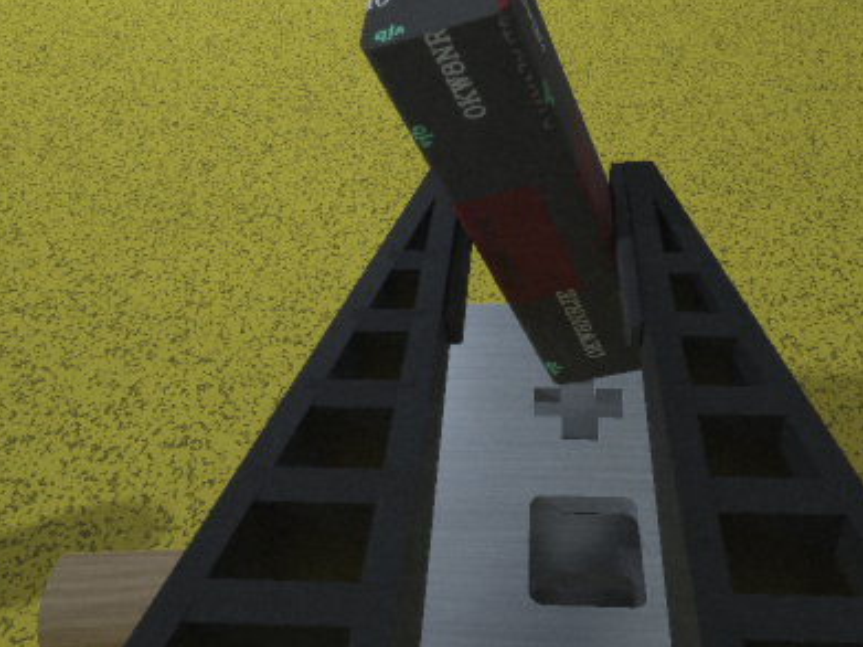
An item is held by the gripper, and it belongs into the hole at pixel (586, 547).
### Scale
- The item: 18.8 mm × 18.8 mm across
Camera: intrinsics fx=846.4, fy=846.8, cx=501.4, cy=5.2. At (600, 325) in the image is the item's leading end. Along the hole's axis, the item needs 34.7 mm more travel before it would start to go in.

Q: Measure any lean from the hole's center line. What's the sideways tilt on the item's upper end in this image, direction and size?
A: Left, 16°
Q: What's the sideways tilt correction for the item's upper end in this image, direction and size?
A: Right, 16°
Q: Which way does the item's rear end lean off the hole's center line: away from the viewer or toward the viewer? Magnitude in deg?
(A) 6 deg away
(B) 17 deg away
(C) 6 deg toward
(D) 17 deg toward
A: D
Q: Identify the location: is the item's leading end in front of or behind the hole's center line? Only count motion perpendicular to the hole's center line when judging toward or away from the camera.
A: behind
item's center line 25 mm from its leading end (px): (558, 238)
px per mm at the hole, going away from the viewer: 5.5
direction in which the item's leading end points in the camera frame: [0.33, 0.76, 0.56]
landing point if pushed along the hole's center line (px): (596, 472)
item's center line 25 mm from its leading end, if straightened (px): (603, 203)
